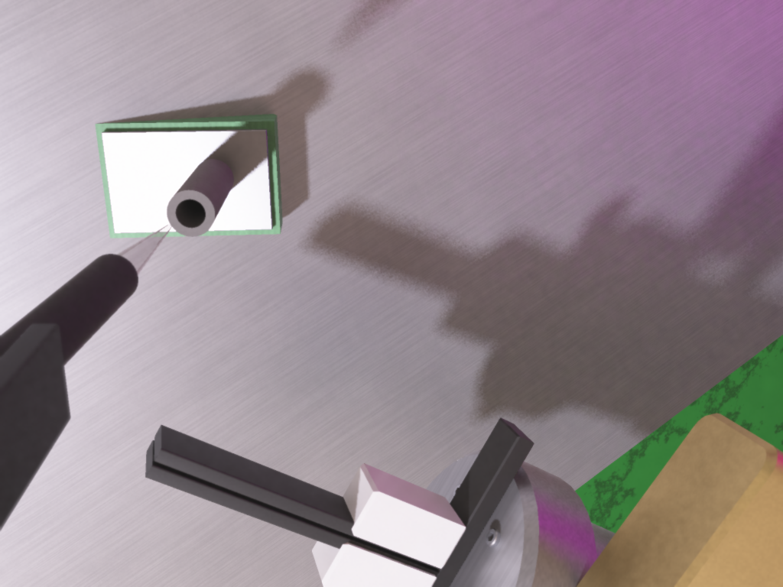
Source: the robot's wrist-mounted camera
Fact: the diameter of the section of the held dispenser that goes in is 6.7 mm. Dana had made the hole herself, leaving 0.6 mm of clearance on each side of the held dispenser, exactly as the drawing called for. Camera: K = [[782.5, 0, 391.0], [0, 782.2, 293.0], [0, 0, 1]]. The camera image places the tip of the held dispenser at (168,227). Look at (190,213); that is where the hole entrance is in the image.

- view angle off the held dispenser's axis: 22 degrees
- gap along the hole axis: 23.4 mm
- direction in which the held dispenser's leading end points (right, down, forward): [0.01, -0.33, 0.94]
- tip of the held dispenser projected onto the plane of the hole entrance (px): (185,203)
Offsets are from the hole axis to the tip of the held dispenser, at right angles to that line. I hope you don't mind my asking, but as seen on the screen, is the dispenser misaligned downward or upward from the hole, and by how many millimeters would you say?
Upward, 2.7 mm
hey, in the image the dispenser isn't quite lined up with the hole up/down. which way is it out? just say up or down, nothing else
up
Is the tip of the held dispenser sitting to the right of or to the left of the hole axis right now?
left
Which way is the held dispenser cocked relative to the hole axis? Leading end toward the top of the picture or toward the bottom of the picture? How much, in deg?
0 degrees
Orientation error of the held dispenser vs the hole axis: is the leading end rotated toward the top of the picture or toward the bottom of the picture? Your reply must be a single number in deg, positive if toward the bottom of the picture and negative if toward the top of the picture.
0
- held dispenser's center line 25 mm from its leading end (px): (135,257)
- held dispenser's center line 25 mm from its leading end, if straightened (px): (146,258)
